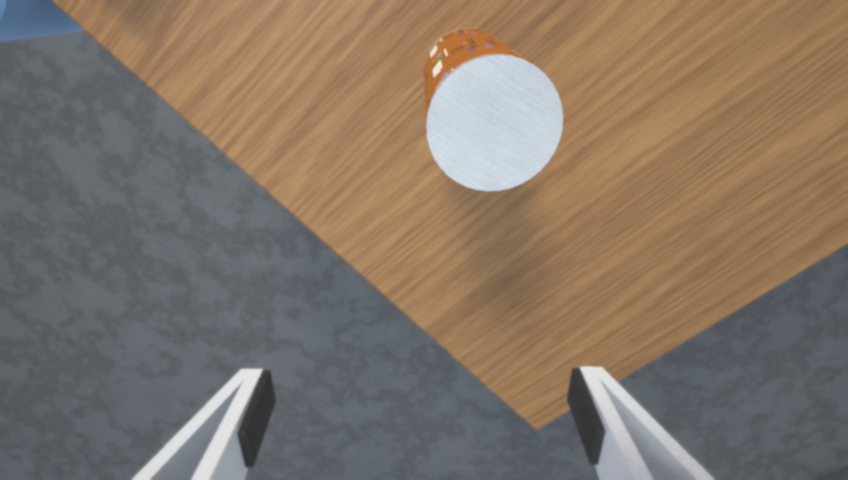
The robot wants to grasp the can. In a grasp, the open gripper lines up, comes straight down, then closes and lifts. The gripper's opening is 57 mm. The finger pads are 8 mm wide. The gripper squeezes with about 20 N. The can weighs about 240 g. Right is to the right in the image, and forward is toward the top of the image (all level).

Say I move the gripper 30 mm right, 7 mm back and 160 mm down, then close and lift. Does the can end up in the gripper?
No.

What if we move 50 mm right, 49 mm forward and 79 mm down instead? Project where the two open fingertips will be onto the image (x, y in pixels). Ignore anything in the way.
(493, 61) and (689, 60)

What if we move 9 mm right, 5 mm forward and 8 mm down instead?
(325, 339) and (606, 337)

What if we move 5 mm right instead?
(299, 384) and (594, 383)
